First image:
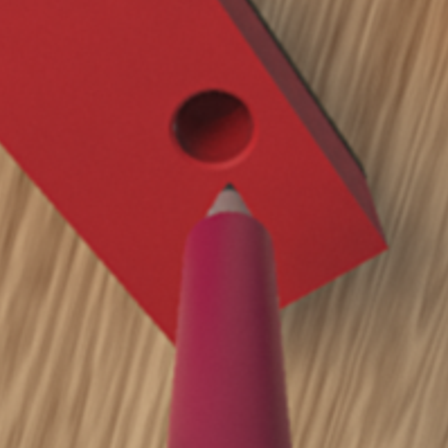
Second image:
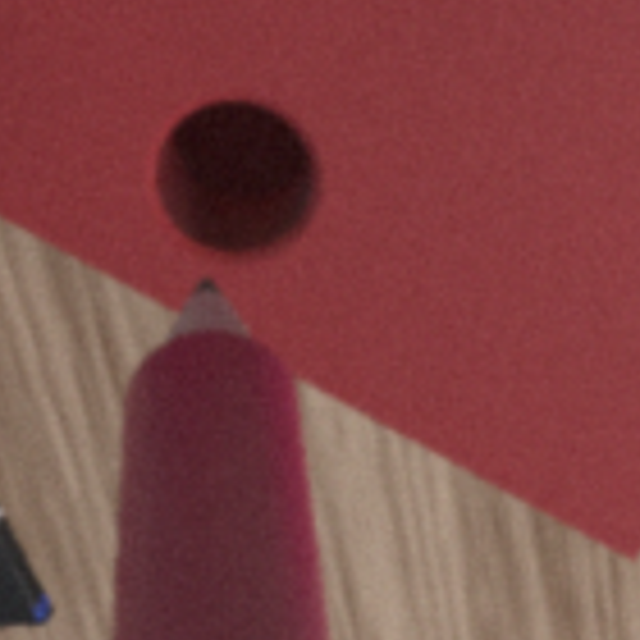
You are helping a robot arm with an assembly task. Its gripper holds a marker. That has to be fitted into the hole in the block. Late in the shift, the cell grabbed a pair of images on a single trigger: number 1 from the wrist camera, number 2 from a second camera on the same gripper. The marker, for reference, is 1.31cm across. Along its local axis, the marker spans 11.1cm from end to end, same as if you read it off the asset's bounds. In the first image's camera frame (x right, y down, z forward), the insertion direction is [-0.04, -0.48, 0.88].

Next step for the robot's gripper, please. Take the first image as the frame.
Swing the marker's rear end 6° away from the camera, pivoting on its leading end. Shift the marker 2.1 mm left and 1.5 mm away from the camera. Then push it straight in.
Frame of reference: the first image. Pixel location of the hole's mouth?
[214, 129]
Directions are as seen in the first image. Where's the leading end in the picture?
[229, 186]
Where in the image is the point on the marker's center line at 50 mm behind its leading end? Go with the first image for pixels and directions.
[229, 337]
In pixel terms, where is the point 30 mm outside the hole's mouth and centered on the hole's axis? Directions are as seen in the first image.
[218, 204]
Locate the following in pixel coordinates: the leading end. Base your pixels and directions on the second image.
[206, 284]
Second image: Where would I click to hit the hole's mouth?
[233, 179]
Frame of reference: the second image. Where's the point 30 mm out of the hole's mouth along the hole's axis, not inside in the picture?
[215, 269]
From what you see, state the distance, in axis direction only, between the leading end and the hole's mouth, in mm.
26.6 mm
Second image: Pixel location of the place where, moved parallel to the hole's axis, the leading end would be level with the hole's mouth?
[223, 203]
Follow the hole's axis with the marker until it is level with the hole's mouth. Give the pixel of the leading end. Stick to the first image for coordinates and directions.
[224, 121]
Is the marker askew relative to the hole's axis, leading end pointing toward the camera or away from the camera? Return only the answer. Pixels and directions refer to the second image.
toward
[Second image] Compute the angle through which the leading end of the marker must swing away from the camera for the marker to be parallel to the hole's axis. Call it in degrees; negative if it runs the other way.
3
